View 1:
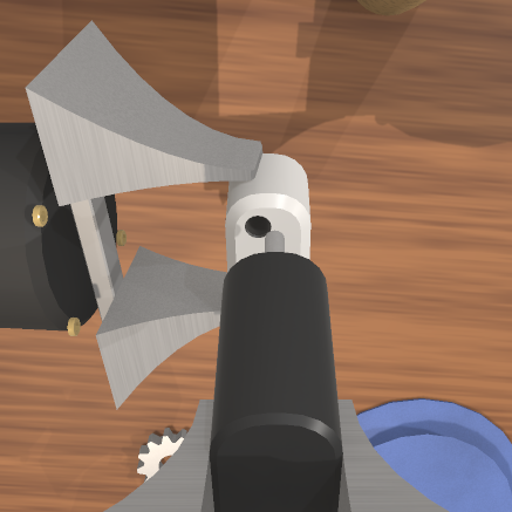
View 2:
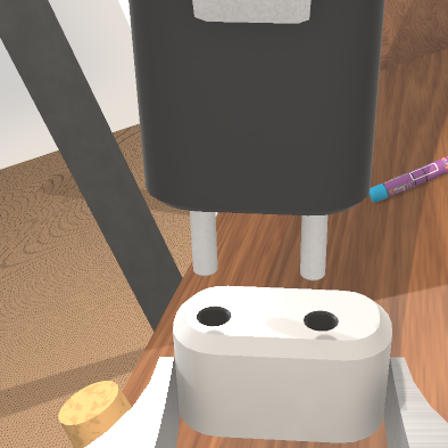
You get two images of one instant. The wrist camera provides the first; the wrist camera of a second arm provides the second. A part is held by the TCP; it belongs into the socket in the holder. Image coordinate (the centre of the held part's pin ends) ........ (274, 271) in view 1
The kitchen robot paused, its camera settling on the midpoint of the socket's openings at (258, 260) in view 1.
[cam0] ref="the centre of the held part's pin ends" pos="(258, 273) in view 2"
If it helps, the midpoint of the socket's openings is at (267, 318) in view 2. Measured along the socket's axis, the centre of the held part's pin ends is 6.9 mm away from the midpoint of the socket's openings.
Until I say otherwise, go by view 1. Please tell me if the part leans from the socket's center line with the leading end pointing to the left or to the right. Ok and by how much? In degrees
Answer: 0°

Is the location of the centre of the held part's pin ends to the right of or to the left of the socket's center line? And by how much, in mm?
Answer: right, 3.8 mm

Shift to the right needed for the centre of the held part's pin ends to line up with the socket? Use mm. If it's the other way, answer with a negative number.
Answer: -3.8

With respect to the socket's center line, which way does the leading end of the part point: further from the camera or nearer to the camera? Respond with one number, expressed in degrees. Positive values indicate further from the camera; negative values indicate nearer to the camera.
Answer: 0

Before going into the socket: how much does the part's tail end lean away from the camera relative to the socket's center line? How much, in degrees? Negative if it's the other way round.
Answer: 0

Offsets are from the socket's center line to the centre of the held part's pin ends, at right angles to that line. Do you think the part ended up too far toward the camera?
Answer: Yes
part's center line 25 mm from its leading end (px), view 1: (275, 344)
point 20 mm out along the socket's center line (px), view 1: (257, 313)
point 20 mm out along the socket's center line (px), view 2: (267, 217)
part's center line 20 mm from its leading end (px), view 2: (258, 168)
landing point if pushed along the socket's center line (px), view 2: (259, 305)
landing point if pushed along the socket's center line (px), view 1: (274, 254)

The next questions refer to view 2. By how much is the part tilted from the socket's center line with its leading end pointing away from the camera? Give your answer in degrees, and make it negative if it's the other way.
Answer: 0
